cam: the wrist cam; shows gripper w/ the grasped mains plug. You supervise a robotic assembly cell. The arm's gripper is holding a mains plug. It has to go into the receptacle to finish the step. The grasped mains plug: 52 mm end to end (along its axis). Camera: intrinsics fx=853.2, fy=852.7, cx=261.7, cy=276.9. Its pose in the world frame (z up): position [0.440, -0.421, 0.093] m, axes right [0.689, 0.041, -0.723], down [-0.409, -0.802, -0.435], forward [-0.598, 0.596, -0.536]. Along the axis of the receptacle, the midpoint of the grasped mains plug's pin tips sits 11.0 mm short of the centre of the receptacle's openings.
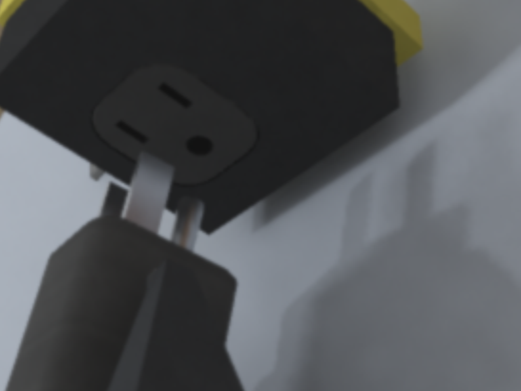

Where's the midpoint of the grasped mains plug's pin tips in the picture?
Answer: (164, 187)
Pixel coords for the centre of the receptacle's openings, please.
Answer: (175, 129)
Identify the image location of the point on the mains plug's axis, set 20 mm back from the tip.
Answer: (139, 282)
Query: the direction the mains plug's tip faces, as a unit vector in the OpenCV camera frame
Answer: [0.15, -0.86, 0.50]
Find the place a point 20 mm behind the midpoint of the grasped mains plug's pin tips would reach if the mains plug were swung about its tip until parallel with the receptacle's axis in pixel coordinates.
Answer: (151, 276)
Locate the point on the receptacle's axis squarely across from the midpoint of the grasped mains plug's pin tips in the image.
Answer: (169, 172)
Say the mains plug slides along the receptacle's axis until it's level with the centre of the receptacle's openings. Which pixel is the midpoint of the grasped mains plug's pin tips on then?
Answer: (171, 144)
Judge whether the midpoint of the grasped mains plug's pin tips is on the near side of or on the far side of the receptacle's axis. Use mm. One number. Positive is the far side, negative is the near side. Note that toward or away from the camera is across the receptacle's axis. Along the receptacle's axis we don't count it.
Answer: +4
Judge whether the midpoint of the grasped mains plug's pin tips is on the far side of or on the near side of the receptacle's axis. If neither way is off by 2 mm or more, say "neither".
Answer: far side
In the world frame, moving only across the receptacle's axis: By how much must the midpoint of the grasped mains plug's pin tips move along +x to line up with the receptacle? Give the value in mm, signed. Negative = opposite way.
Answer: +4
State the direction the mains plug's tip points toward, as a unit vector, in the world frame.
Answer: [0.16, 0.99, 0.00]
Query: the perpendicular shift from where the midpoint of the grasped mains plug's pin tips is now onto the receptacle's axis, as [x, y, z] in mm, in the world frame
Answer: [3.7, 0.0, 1.9]
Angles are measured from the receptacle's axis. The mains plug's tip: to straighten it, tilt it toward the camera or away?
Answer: Away, by 8°.
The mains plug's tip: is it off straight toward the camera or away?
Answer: Toward, by 8°.
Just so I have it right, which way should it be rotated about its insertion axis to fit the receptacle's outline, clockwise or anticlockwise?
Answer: Clockwise
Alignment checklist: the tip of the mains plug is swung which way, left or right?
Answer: right
